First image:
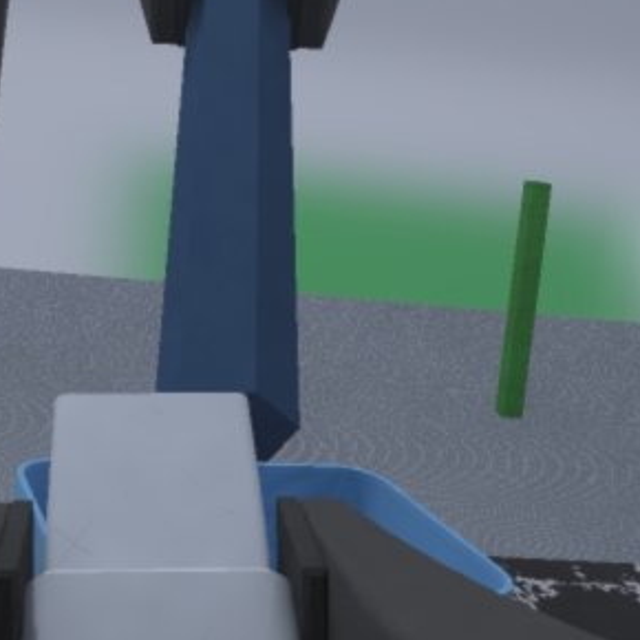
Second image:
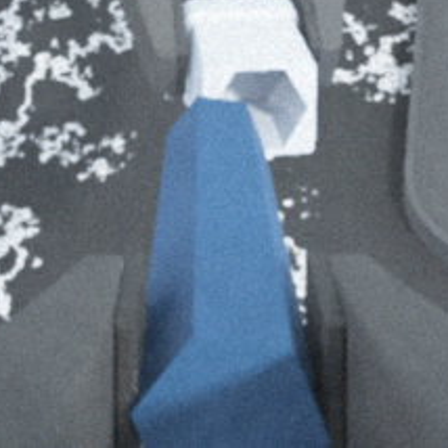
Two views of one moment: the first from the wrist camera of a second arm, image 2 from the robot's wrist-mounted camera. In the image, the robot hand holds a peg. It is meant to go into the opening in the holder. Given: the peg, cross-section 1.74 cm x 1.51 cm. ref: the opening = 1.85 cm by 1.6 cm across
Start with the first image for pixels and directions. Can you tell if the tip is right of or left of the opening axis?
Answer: Right
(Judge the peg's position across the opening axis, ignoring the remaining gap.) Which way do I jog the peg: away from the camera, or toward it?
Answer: toward
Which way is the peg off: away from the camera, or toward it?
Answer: away
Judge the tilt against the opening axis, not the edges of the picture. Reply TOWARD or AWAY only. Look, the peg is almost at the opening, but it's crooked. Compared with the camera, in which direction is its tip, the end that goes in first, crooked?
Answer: AWAY
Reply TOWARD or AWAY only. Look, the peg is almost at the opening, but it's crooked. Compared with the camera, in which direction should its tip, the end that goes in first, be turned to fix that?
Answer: TOWARD
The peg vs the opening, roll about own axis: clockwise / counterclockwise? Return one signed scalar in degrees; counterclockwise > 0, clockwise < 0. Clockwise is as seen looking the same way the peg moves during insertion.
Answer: -9
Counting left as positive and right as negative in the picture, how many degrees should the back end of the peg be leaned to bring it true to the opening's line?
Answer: 7°
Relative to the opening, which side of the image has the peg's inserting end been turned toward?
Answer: Left
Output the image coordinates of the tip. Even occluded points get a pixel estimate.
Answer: x=224, y=428
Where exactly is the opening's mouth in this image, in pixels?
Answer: x=151, y=454
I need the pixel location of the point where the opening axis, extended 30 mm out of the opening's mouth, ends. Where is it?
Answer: x=144, y=284
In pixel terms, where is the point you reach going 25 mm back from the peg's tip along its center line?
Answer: x=230, y=262
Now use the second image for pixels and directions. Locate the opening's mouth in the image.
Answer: x=259, y=110
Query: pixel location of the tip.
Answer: x=215, y=140
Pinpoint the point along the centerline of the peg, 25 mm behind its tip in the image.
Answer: x=218, y=182
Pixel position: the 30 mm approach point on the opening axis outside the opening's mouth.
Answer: x=290, y=196
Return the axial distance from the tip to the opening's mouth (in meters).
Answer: 0.0061
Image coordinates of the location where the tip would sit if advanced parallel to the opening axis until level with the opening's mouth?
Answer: x=211, y=125
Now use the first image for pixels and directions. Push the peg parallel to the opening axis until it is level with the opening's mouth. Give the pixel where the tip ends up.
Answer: x=229, y=469
